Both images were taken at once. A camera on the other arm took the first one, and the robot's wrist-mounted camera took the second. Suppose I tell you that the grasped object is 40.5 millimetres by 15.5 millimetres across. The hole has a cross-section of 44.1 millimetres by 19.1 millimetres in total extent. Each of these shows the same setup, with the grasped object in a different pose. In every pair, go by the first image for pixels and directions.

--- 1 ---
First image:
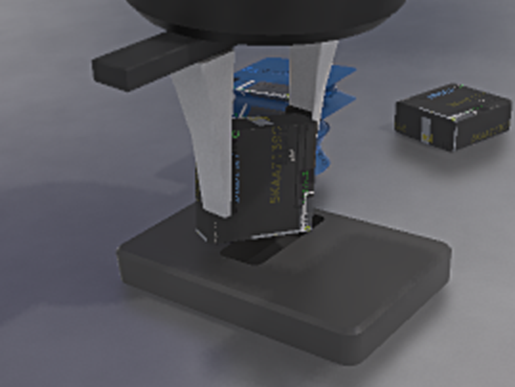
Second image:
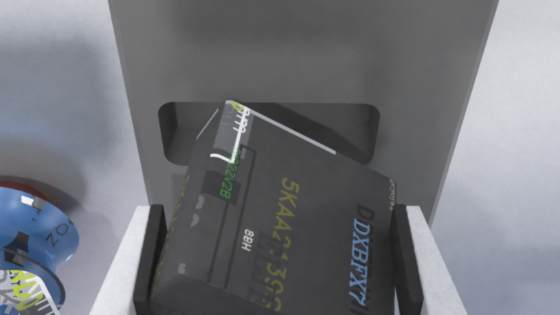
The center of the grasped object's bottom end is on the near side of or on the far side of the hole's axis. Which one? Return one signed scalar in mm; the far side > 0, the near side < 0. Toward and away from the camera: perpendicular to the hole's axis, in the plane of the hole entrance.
-2.0
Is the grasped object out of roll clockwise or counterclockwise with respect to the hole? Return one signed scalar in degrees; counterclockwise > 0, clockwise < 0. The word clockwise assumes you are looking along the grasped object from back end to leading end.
-28
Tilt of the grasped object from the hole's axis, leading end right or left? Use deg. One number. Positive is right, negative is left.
-5
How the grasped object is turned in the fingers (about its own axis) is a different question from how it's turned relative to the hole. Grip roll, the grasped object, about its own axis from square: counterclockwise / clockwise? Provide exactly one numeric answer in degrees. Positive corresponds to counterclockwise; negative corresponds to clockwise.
-29
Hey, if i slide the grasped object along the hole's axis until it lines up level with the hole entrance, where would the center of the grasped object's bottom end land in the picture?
(255, 239)
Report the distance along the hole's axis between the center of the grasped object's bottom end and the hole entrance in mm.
3.5 mm

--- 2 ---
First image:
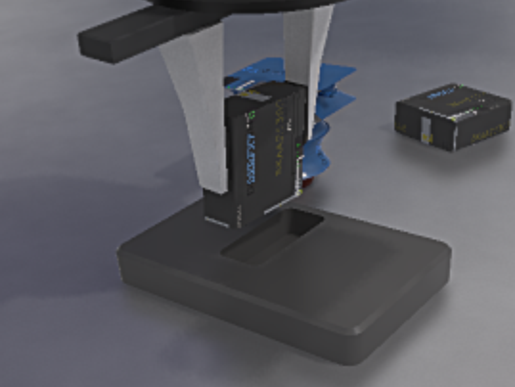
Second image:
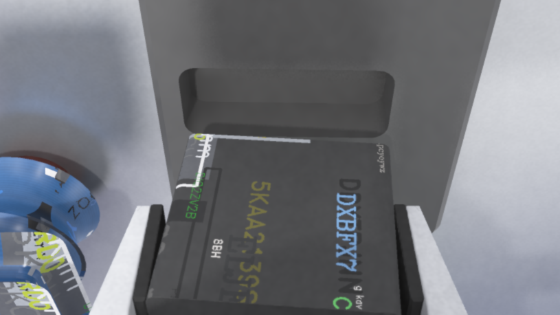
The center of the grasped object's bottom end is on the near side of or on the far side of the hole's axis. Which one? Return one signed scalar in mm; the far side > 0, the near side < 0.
4.4
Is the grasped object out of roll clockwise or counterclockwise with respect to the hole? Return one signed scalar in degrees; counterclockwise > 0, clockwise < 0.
0
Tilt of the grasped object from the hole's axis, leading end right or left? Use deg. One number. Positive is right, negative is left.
-4
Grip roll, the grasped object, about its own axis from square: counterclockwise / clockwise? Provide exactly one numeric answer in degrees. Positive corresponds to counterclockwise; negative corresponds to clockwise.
0
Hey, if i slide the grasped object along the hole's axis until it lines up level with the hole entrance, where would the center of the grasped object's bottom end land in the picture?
(256, 231)
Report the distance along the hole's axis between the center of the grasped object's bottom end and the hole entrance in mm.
10.4 mm
